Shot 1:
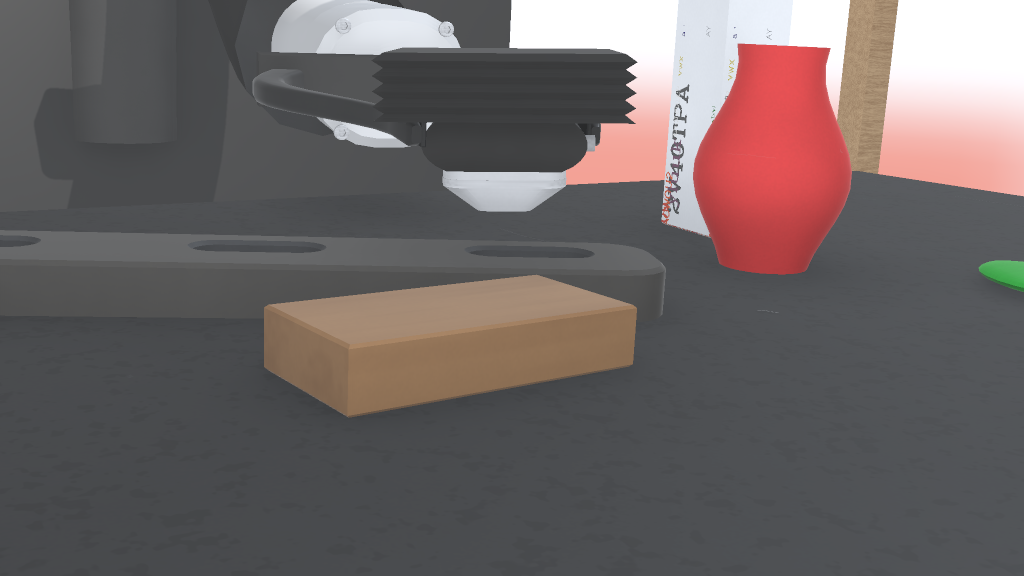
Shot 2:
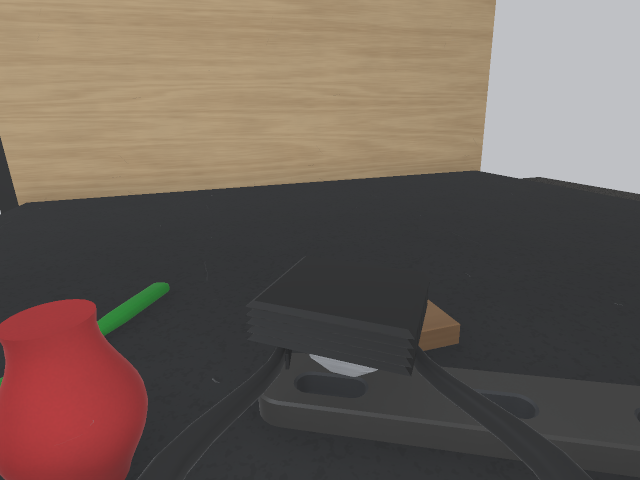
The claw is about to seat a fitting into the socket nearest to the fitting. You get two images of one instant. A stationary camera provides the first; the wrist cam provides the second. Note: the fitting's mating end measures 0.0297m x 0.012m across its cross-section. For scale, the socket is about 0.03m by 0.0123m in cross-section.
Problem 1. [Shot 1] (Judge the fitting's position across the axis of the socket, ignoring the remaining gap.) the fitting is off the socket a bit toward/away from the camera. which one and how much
away, 2.0 mm
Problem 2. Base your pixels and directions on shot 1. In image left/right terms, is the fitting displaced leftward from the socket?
Yes
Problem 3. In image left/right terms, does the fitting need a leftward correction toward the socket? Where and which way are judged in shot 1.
No
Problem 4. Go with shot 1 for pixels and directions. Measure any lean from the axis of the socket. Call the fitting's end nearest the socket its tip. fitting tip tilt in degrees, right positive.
2.3
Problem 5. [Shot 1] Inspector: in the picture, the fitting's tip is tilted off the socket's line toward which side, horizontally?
Right
